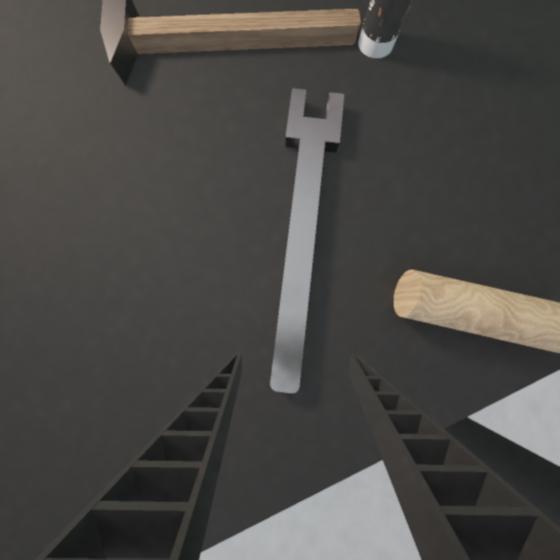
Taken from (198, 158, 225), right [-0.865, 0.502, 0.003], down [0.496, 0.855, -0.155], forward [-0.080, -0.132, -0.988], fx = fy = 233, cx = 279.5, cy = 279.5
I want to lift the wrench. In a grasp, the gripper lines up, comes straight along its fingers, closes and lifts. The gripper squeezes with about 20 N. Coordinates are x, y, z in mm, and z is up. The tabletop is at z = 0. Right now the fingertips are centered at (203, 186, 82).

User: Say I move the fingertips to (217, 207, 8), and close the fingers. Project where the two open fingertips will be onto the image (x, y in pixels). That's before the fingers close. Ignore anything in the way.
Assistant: (252, 375) and (323, 376)

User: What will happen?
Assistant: It swings in the fingers, since they grip too far from its center of mass.
